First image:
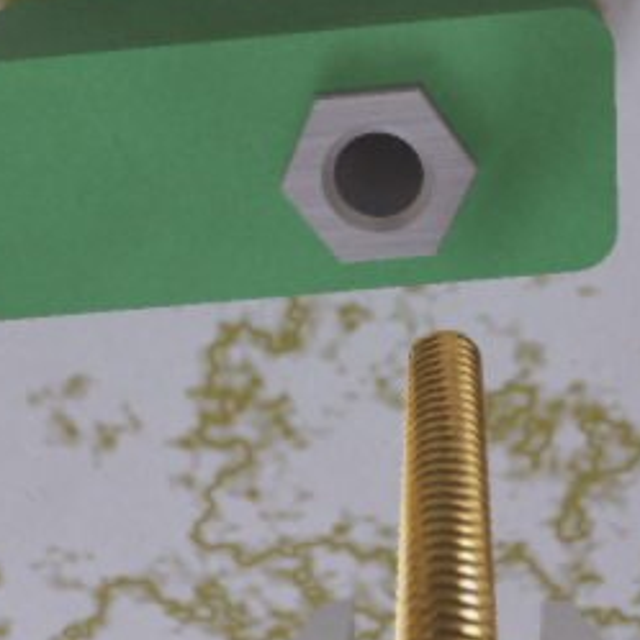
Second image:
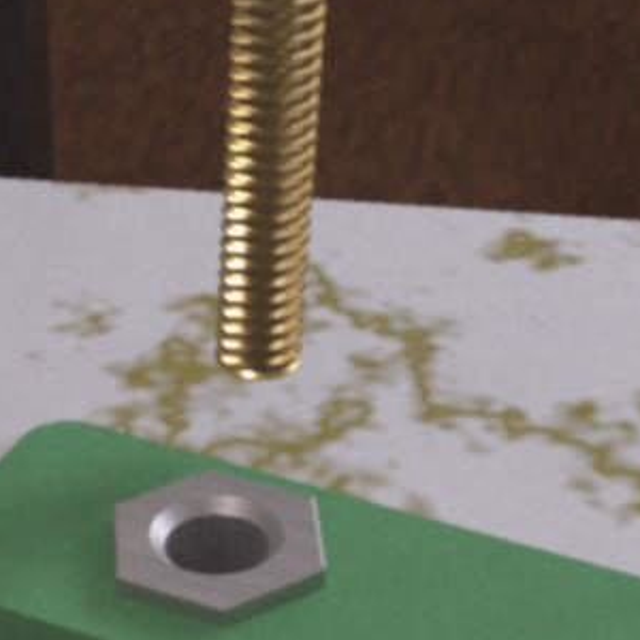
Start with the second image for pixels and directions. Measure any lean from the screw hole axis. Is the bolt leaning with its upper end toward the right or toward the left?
Its upper end is leaning toward the right.

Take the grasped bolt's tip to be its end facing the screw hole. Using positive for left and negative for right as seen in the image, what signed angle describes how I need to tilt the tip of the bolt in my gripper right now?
-2°

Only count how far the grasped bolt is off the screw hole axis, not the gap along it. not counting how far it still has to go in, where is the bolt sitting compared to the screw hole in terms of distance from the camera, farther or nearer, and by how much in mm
farther, 23 mm

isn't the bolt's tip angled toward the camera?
yes

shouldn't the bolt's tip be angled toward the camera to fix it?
no

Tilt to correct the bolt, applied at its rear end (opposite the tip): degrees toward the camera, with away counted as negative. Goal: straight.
4°

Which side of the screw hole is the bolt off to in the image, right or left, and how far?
Right, 4 mm

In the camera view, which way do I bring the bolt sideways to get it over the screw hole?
To the left
